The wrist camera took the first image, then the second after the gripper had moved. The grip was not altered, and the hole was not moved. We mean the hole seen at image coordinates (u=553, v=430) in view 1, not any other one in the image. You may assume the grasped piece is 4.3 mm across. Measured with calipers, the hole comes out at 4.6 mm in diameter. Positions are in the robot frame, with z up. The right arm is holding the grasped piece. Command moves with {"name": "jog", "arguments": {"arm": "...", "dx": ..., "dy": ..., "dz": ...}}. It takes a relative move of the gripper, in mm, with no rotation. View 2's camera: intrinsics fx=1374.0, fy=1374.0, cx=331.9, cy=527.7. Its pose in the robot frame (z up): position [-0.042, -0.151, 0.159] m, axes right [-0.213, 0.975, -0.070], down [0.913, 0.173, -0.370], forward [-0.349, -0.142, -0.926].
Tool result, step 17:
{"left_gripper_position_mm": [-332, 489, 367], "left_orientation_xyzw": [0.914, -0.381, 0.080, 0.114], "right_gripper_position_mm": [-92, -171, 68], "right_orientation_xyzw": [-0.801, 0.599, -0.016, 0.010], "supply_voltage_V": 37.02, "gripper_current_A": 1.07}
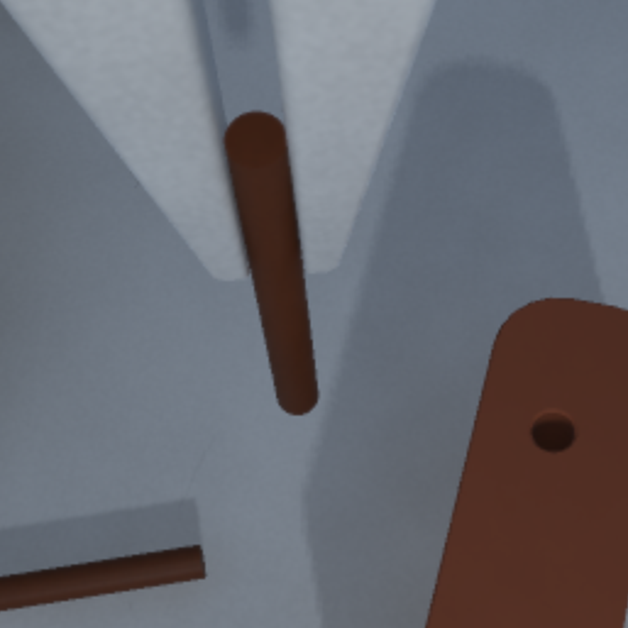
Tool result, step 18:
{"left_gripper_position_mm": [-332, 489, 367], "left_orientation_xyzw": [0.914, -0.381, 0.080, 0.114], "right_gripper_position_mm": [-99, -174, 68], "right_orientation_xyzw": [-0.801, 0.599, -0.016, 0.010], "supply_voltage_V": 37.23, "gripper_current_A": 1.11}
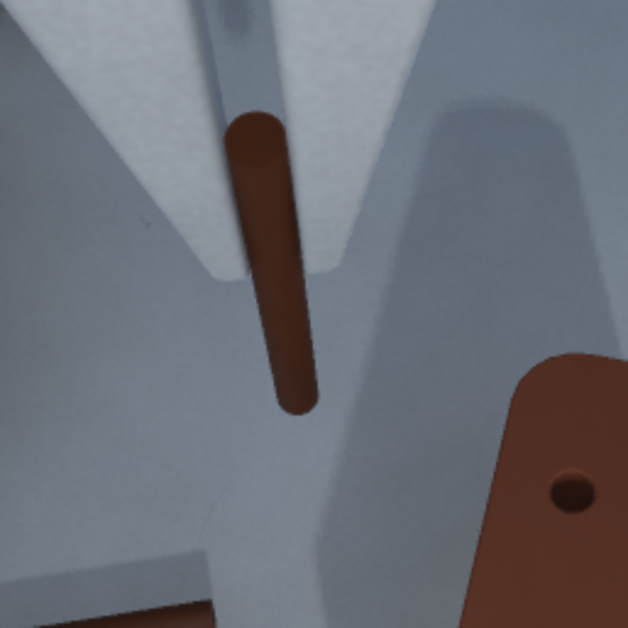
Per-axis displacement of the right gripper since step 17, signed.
[-7, -3, 0]
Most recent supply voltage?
37.23 V
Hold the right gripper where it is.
{"name": "jog", "arguments": {"arm": "right", "dx": 0, "dy": 0, "dz": 0}}
